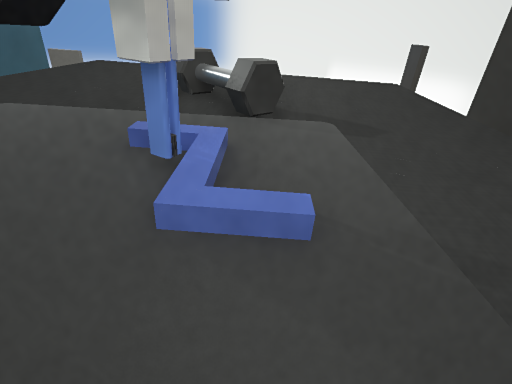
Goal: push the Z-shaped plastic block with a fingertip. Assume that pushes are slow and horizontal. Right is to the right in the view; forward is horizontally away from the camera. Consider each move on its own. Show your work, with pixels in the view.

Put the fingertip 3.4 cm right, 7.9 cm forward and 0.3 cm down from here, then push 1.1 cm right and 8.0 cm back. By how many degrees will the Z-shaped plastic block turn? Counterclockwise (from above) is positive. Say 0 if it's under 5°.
Center of mass: (201, 165)
Path: (224, 127) to (229, 162)
Looking along the push, its line passes 1.9 cm left of the center of mass.
Pushing on the left turns it clockwise.
Answer: -17

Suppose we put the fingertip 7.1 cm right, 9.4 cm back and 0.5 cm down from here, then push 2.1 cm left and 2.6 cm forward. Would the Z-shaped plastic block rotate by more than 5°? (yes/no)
Center of mass: (201, 165)
Path: (271, 252) to (229, 216)
Looking along the push, its line passes 1.6 cm left of the center of mass.
The fingertip meets that side 40° from head-on, so it slides along it, and the force ends up near the center of mass.
Answer: no

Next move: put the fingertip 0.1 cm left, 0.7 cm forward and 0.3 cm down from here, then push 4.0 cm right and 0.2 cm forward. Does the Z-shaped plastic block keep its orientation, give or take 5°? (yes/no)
Center of mass: (201, 165)
Path: (167, 153) to (223, 155)
Looking along the push, its line passes 2.2 cm left of the center of mass.
Pushing on the left turns it clockwise.
Answer: no

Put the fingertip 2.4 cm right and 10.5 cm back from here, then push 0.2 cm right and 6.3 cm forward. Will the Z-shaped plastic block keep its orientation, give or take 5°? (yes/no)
Center of mass: (201, 165)
Path: (156, 255) to (192, 183)
The line of the push goes through the center of mass.
That leaves almost no lever to turn it.
Answer: yes

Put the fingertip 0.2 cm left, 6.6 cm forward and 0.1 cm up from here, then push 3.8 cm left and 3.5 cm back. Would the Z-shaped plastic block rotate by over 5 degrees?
Center of mass: (201, 165)
Path: (183, 124) to (126, 133)
Looking along the push, its line passes 7.8 cm right of the center of mass.
Pushing on the right turns it counterclockwise.
Answer: Yes.

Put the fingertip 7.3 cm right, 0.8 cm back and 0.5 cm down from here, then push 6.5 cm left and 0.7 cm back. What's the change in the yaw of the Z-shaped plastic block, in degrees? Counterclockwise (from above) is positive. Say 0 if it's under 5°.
Center of mass: (201, 165)
Path: (268, 170) to (172, 169)
The line of the push goes through the center of mass.
That leaves almost no lever to turn it.
Answer: 0

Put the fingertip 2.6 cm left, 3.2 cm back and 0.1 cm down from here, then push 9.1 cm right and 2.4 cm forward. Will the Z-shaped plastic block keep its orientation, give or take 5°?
Center of mass: (201, 165)
Path: (109, 171) to (258, 164)
Looking along the push, its line passes 0.5 cm right of the center of mass.
Pushing on the right turns it counterclockwise.
Answer: No.

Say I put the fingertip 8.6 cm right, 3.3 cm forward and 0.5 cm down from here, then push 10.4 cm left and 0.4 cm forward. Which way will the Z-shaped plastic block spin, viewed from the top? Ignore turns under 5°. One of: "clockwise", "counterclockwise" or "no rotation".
Center of mass: (201, 165)
Path: (282, 150) to (156, 140)
Looking along the push, its line passes 4.8 cm right of the center of mass.
Pushing on the right turns it counterclockwise.
Answer: counterclockwise
